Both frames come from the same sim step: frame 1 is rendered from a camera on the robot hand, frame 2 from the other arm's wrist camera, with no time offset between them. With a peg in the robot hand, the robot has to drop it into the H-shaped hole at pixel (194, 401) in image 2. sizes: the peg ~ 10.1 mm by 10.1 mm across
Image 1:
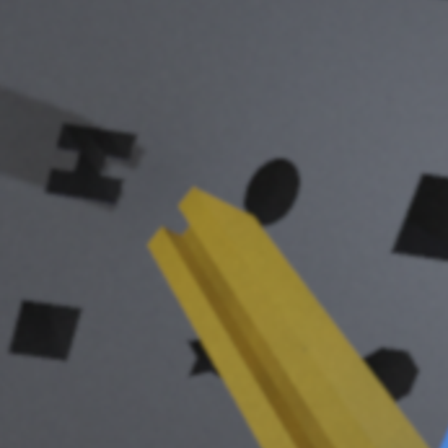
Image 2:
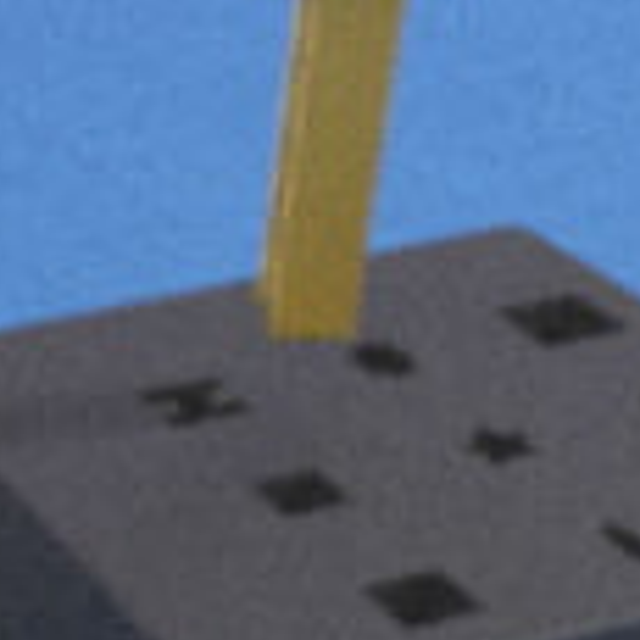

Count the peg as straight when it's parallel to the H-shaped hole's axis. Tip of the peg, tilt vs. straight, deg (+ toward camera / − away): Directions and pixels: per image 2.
-6°
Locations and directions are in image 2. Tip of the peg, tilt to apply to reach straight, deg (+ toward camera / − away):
6°
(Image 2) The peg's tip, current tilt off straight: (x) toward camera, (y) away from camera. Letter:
y
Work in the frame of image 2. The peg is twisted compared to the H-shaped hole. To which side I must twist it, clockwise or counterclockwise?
Counterclockwise
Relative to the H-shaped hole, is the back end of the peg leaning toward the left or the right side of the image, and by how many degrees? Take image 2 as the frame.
Toward the right side, 6 degrees
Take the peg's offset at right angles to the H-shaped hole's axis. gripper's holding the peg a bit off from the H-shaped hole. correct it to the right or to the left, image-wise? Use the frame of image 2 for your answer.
to the left
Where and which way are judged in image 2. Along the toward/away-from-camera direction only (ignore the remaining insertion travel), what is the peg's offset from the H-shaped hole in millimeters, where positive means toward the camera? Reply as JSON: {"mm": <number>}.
{"mm": -3.4}
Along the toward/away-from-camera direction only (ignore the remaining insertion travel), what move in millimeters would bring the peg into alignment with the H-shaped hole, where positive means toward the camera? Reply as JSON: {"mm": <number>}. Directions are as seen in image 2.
{"mm": 3.4}
